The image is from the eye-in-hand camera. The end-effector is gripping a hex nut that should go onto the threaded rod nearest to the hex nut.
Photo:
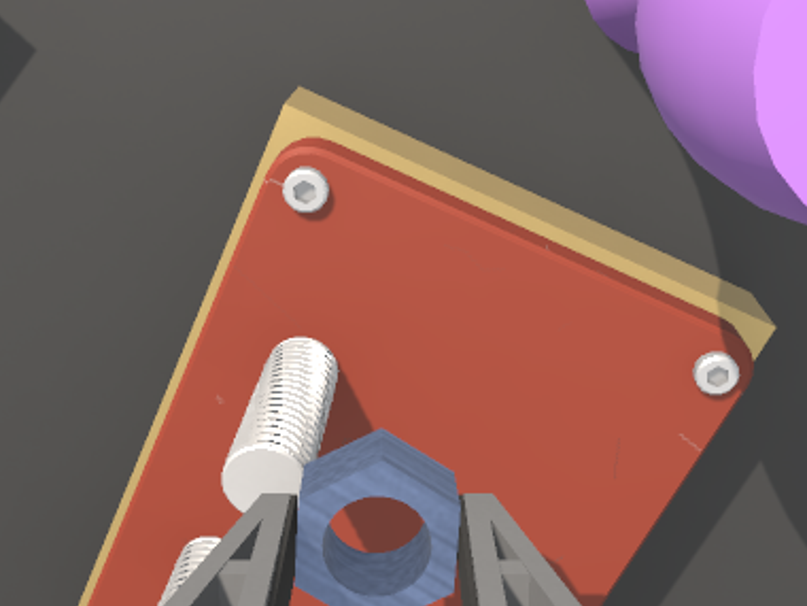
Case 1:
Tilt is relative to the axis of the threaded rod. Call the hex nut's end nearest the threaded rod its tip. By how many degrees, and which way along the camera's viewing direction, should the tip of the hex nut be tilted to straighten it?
9° toward the camera
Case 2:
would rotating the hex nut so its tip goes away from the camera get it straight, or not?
no
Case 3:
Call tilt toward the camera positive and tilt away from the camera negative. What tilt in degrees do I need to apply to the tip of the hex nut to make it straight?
+9°
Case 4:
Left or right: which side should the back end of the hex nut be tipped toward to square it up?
Left
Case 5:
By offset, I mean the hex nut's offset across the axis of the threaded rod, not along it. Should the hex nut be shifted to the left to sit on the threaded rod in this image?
Yes
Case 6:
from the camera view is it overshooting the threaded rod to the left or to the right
to the right
